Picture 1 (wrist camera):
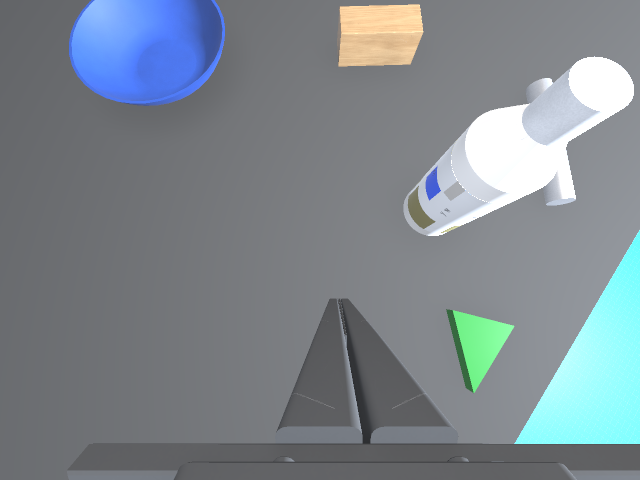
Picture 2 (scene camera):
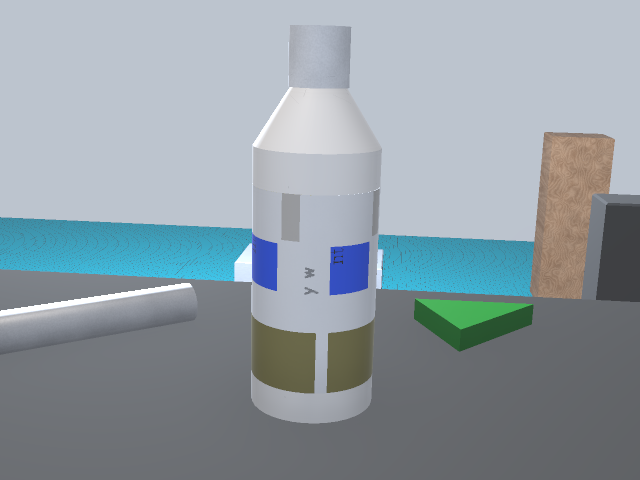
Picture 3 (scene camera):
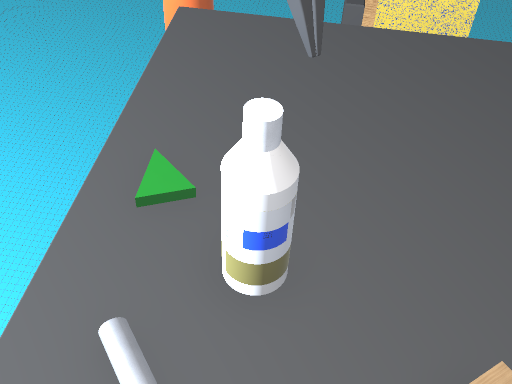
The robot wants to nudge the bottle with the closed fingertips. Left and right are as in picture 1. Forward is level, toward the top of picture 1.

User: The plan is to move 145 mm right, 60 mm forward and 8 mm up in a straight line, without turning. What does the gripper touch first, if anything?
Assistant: Nothing
